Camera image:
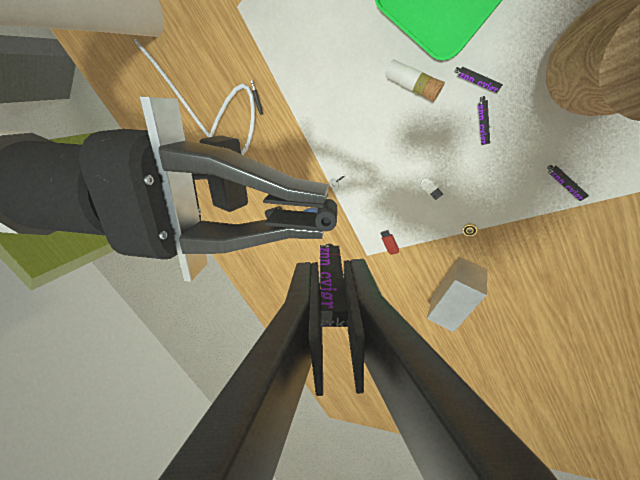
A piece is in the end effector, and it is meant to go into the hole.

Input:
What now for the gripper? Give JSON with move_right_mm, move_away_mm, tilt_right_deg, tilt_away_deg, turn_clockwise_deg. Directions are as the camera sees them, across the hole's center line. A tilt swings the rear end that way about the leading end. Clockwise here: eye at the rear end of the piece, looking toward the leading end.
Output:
{"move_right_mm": -3.3, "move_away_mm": -3.4, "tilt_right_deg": -5, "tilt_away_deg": 1, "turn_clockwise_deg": 0}
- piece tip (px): [328, 246]
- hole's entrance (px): [325, 221]
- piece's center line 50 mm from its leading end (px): [334, 318]
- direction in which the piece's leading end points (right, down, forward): [-0.02, -0.45, 0.89]
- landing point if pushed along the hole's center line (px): [330, 228]
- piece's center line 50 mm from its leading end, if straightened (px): [321, 320]
